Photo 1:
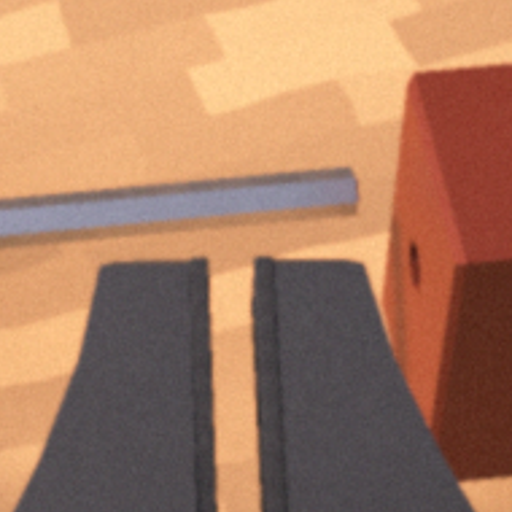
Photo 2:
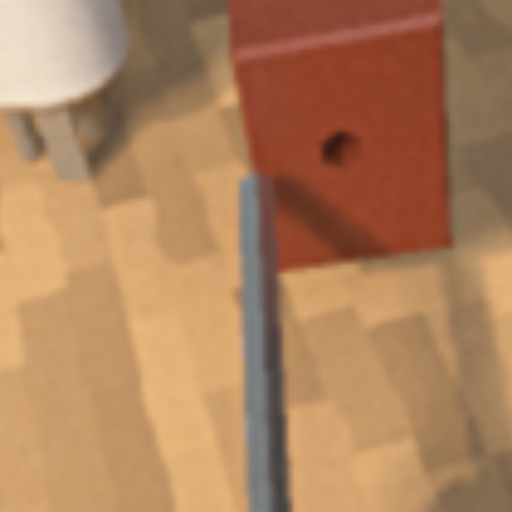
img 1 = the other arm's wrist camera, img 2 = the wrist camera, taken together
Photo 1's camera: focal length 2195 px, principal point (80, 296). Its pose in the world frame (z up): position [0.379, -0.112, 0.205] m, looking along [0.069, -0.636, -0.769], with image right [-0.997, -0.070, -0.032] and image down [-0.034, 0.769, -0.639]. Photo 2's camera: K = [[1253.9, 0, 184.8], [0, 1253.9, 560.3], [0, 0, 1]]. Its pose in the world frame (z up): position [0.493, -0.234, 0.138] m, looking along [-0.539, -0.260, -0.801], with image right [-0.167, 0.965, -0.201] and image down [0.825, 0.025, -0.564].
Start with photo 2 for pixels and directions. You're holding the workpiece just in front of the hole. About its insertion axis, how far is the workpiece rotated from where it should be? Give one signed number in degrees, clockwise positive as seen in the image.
+10.1°

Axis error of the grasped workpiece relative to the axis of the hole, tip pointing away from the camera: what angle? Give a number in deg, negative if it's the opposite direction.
0.0

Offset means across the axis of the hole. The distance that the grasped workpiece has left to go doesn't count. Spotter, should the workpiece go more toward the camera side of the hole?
Yes

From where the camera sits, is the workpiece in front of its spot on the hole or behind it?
behind
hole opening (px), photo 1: (414, 265)
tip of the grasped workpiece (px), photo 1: (355, 190)
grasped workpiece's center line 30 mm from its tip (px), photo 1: (69, 217)
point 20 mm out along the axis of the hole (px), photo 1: (218, 284)
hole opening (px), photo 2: (341, 150)
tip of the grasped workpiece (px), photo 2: (255, 186)
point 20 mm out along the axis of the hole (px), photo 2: (352, 257)
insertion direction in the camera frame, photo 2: [0.00, -0.82, 0.57]
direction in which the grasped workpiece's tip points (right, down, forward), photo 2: [0.00, -0.82, 0.57]
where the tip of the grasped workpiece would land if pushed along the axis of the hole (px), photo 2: (254, 166)
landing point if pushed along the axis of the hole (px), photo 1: (393, 187)

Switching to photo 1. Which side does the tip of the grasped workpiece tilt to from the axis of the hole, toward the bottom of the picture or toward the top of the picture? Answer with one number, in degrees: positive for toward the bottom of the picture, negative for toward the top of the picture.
0.0
